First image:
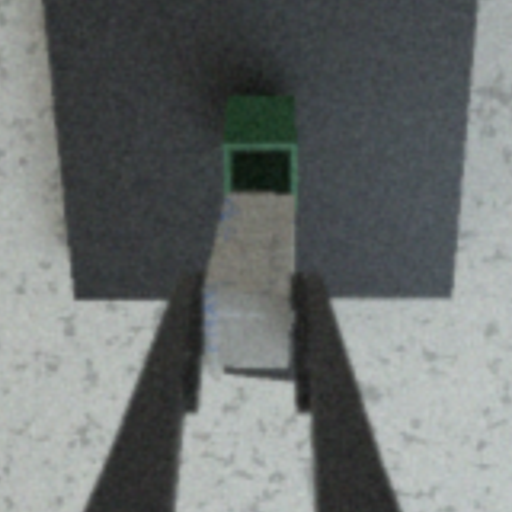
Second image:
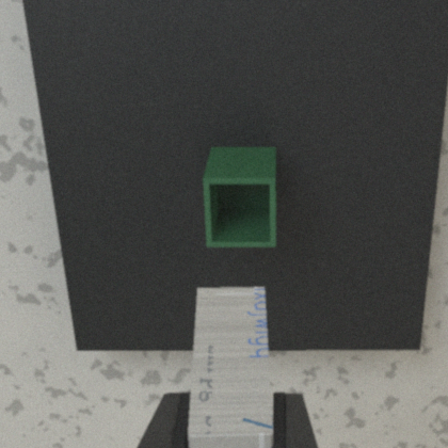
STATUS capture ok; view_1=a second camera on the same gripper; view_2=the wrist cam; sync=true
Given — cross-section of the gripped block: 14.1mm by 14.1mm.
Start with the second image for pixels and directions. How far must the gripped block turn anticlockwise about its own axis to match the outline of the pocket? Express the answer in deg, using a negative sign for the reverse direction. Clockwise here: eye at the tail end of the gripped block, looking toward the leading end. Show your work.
Across its leading end, its midline runs from (199, 315) to (264, 314)
Matched to the pocket, that would run from (199, 315) to (264, 314)
So it's rolled about 0°
Final answer: 0
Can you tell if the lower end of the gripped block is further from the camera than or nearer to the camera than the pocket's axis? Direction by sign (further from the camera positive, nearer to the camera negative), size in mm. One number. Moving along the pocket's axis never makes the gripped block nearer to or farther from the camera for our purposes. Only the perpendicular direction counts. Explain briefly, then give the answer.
The second image: leading end at (232, 314), pocket at (240, 213)
The first image: leading end at (260, 225), pocket at (260, 176)
Let g be the gap along the axis, d the offset away from the second image's camera, and s the offset to the right in the second image
s ≈ 0.9 mm
In the second image it looks 21.4 mm out along the axis: 0.32 g + 0.95 d - 0.01 s = 21.4
In the first image it looks 10.1 mm out along the axis: 0.45 g - 0.89 d - 0.11 s = 10.1
Solving: g = 40.4 mm, d = 8.9 mm
Final answer: 8.9
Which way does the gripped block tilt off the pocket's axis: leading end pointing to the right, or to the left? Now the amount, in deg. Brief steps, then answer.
Leading end at (232, 314)
30 mm back along its center line: (232, 403)
If it were straight, that would be at (224, 385)
The difference has a component of 10.0 px to the right
At about 5.39 px/mm, that's 10.0 / 5.39 = 1.9 mm
Its tail end leans asin(1.9 / 30) = 4° that way, so its leading end points to the left
Final answer: 4 degrees left
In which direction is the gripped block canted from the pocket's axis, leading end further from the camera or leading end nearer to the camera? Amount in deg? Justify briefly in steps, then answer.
Leading end at (232, 314)
30 mm back along its center line: (232, 403)
If it were straight, that would be at (224, 385)
The difference has a component of 17.2 px further from the camera
At about 4.59 px/mm, that's 17.2 / 4.59 = 3.7 mm
Its tail end leans asin(3.7 / 30) = 7° that way, so its leading end points nearer to the camera
Final answer: 7 degrees nearer
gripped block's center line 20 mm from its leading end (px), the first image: (255, 264)
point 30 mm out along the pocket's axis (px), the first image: (259, 238)
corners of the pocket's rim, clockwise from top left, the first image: (229, 148), (291, 148), (291, 203), (230, 204)
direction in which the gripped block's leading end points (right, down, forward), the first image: [0.04, -0.34, 0.94]
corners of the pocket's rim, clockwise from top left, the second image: (209, 183), (269, 183), (270, 241), (211, 241)
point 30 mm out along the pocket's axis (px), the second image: (234, 257)
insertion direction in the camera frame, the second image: [-0.01, -0.53, 0.85]
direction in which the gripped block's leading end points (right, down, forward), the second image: [-0.05, -0.64, 0.77]
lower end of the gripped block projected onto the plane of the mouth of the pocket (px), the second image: (239, 247)
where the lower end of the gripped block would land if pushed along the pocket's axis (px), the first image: (261, 143)
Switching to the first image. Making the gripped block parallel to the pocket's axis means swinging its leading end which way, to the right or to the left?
left
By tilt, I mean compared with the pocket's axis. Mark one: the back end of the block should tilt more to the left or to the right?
right
